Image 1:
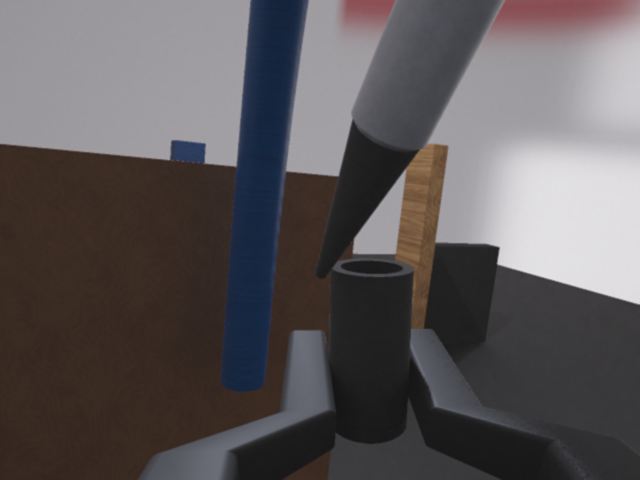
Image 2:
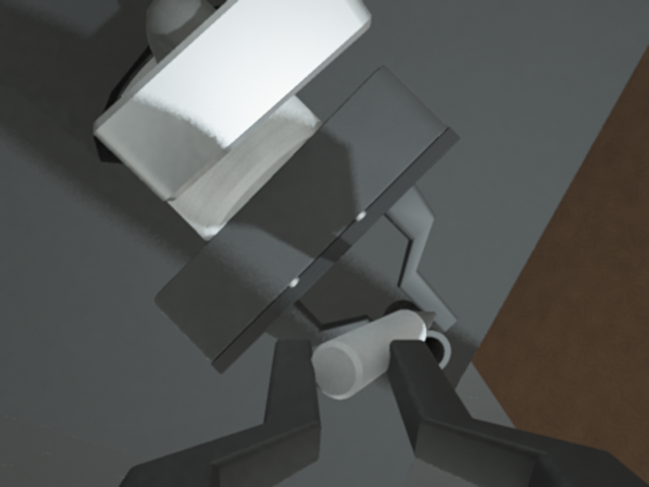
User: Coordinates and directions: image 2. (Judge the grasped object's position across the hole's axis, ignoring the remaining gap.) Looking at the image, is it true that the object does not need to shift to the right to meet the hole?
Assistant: Yes

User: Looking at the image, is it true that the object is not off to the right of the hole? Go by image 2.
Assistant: No

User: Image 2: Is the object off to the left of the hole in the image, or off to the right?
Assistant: It's off to the right.

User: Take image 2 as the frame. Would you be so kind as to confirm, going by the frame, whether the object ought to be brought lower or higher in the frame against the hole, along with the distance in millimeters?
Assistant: Lower, 14.0 mm

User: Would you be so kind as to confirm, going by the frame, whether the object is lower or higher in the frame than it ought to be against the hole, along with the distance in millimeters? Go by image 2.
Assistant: Higher, 14.0 mm

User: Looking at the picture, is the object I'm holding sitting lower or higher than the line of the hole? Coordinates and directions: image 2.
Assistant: higher

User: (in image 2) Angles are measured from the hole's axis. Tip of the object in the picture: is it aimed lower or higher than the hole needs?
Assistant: lower

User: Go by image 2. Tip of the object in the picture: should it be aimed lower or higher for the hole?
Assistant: higher

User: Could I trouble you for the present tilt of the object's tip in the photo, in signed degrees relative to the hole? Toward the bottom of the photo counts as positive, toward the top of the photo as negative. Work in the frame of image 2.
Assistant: +9.6°

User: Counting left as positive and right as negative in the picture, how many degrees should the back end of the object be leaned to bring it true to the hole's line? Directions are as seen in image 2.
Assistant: -33.1°

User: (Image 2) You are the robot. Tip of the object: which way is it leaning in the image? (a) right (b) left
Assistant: a

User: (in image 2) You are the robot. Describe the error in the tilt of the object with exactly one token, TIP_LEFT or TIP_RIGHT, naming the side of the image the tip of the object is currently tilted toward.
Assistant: TIP_RIGHT
